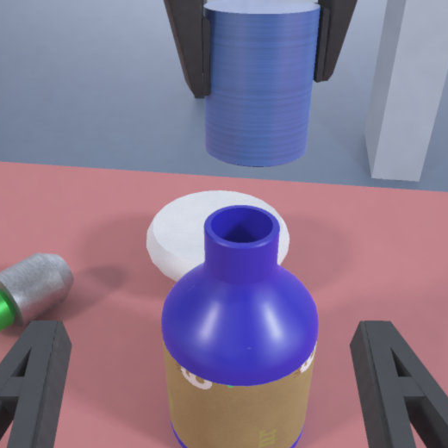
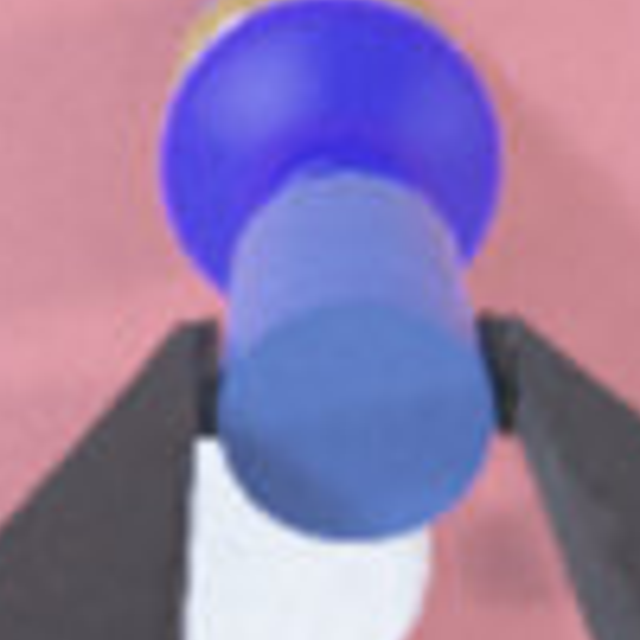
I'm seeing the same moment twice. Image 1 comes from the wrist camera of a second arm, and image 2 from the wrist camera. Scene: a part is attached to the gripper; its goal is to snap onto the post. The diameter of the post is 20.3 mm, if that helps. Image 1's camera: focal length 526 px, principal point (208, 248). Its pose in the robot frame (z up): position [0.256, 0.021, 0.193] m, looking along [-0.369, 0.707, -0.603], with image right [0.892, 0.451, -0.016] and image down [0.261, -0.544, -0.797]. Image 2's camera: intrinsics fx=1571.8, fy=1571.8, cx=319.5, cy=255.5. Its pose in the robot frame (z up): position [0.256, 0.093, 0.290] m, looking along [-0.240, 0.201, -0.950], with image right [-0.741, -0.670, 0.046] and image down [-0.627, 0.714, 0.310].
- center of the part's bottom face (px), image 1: (255, 147)
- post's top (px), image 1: (241, 224)
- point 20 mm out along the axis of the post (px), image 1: (243, 156)
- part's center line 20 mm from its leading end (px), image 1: (259, 59)
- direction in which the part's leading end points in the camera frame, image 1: [0.00, 0.85, 0.53]
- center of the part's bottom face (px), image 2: (346, 280)
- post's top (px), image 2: (347, 243)
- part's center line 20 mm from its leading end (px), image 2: (352, 370)
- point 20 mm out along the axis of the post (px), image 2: (359, 300)
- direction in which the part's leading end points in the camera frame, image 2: [-0.01, -0.39, 0.92]
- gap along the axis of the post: 23.9 mm
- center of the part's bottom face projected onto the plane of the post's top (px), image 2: (334, 214)
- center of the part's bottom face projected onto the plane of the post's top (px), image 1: (251, 230)
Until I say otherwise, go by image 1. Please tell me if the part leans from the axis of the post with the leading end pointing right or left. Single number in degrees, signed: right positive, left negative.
-0.2
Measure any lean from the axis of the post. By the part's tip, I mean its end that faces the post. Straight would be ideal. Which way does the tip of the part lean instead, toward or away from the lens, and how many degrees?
Toward the lens, 5.4°
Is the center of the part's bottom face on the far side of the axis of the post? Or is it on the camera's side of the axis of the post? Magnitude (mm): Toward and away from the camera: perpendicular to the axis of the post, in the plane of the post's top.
camera's side, 2.8 mm
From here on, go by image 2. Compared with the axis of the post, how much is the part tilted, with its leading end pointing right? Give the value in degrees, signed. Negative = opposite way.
3.0
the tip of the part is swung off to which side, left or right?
right
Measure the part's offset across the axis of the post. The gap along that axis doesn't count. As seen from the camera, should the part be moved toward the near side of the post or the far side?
far
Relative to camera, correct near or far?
Far
